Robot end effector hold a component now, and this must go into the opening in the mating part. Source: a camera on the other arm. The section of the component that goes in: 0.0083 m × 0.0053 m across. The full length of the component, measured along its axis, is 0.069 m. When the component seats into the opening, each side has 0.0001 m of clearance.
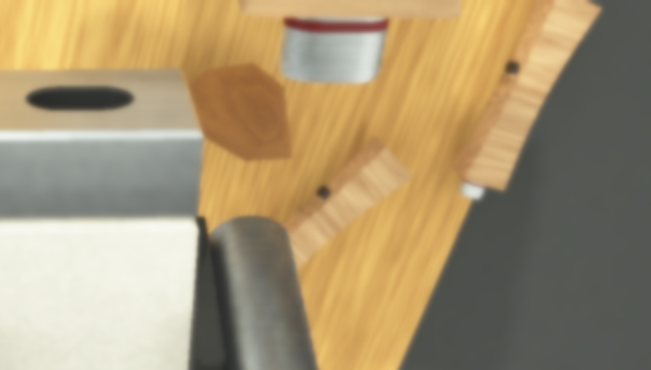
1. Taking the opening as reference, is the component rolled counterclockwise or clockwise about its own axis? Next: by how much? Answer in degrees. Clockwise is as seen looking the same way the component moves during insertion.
3° clockwise
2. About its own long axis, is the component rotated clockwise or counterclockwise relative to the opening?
Clockwise
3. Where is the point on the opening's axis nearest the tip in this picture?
(79, 75)
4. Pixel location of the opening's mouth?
(79, 98)
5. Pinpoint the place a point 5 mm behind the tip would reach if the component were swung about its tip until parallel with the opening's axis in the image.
(336, 11)
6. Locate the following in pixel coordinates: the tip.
(327, 72)
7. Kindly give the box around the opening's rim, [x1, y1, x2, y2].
[29, 86, 130, 109]
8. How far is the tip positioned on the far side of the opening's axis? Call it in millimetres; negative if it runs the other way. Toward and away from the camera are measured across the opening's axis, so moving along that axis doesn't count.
+3
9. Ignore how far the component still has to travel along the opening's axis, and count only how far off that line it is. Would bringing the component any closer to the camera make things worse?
No
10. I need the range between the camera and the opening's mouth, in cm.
8.5 cm
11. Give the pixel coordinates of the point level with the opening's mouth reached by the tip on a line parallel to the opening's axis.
(324, 95)
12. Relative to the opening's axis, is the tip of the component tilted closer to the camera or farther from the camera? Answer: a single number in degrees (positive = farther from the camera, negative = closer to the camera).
0
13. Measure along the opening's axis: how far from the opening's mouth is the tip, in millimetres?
2 mm
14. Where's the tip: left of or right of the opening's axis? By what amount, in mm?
20 mm right
